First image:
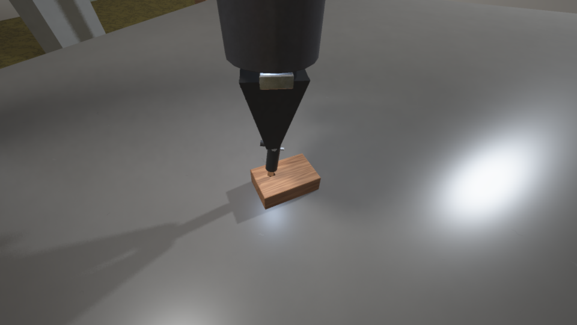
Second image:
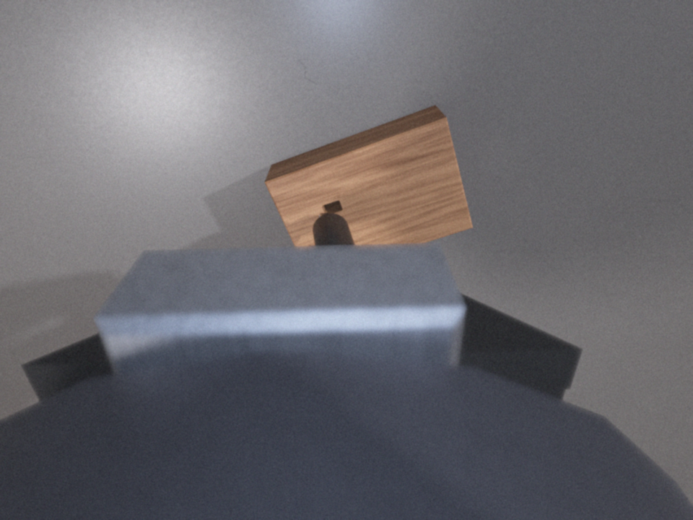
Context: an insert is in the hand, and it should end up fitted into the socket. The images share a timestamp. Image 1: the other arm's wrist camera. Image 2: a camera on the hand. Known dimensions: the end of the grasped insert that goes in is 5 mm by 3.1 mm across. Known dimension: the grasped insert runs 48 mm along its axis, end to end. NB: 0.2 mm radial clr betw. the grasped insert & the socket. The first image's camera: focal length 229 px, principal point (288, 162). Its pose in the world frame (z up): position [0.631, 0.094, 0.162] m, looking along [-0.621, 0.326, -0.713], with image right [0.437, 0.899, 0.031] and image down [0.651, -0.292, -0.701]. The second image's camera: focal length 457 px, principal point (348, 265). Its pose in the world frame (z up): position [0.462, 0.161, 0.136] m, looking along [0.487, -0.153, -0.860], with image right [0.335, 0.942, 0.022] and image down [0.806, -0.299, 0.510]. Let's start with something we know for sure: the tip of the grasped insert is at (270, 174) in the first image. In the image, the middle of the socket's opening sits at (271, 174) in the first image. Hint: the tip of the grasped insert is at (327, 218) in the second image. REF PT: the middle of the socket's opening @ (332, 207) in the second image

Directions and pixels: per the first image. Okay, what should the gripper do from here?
Tilt the insert's back end 7° left and 2° closer to the camera, pivoting on its tip. Turn it 27° counterclockwise, as seen from its back end. Shift the insert 1.3 mm right and 2.1 mm farther from the camera. Then guide it straight in.

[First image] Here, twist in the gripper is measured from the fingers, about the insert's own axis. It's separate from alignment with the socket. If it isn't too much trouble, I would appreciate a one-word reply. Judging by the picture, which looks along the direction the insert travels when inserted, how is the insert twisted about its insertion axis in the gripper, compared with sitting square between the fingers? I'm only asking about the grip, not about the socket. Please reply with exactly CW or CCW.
CW

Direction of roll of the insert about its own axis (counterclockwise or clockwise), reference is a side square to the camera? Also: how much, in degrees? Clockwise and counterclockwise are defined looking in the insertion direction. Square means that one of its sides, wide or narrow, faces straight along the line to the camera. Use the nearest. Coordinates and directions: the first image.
Hard to tell from this view: somewhere between 12° clockwise and 40° counterclockwise. A closer look or another angle would help.
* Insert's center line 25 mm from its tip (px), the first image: (273, 152)
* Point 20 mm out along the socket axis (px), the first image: (271, 157)
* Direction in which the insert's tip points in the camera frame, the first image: [-0.14, 0.73, 0.67]
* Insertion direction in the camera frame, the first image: [-0.03, 0.70, 0.71]
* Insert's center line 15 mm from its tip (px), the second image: (333, 240)
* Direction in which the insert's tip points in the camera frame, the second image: [-0.14, -0.48, 0.87]
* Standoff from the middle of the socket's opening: 2.3 mm
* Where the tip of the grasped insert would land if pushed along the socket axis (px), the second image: (327, 214)
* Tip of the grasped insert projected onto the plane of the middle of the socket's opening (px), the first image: (270, 176)

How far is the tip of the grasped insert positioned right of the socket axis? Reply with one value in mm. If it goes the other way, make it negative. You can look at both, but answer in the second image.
-1.2

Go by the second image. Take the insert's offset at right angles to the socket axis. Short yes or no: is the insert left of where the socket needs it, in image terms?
Yes
